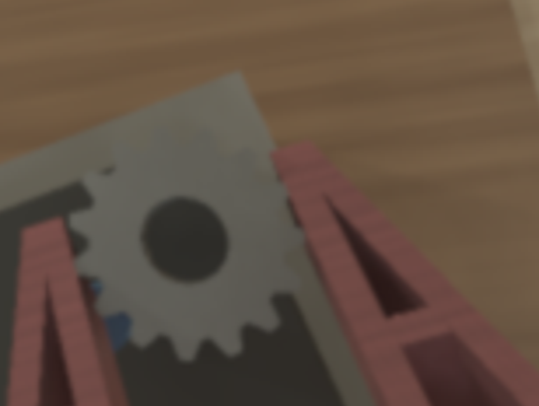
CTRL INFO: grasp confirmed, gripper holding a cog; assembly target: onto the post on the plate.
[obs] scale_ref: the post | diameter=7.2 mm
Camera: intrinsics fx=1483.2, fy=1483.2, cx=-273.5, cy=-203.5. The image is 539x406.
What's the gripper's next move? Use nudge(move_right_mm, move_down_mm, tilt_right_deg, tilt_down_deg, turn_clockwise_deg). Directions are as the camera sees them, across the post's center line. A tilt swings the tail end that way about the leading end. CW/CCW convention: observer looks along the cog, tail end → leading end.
nudge(-10.3, 8.4, 0, 0, 0)
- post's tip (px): (95, 320)
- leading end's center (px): (186, 240)
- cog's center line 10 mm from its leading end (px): (185, 240)
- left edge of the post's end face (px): (61, 320)
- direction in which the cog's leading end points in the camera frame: [0.30, 0.27, 0.91]
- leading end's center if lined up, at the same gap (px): (94, 321)
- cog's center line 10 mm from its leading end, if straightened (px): (185, 240)
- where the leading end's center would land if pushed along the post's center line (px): (187, 240)
